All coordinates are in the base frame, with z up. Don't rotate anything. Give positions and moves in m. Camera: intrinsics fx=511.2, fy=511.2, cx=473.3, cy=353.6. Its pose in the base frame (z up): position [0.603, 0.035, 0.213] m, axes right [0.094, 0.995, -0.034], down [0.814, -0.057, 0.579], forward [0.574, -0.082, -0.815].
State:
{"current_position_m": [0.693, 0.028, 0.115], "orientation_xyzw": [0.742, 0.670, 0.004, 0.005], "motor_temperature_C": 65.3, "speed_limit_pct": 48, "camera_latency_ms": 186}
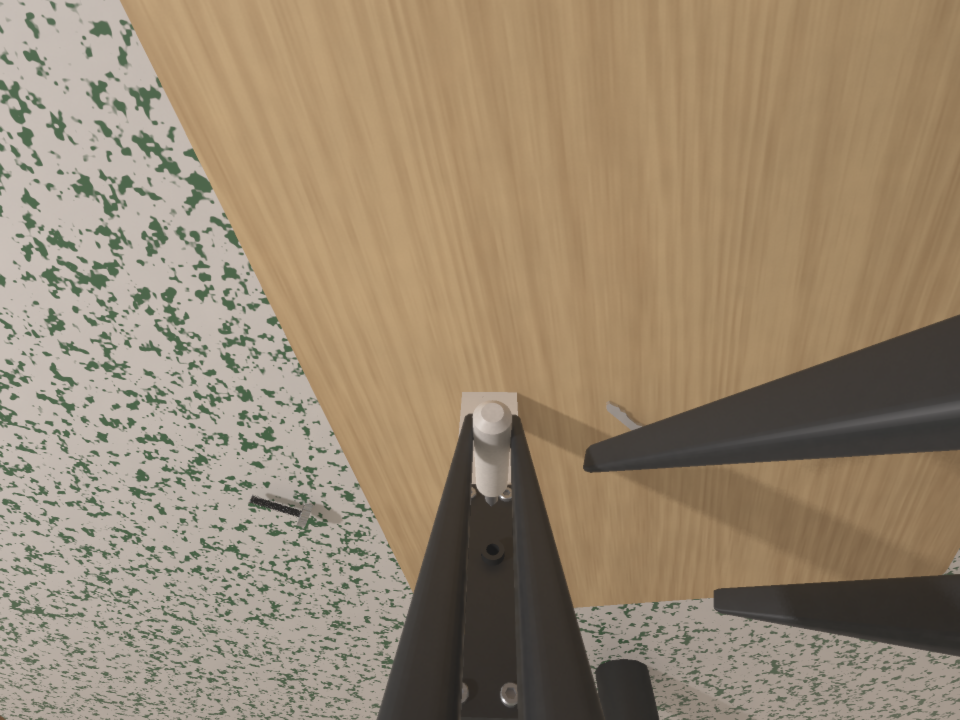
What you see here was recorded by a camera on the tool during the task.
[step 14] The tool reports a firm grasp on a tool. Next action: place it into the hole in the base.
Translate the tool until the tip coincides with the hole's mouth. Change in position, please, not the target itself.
[0.022, -0.001, 0.001]
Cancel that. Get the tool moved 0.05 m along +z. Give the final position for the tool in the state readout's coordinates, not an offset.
[0.693, 0.028, 0.165]
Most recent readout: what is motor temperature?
65.3 C
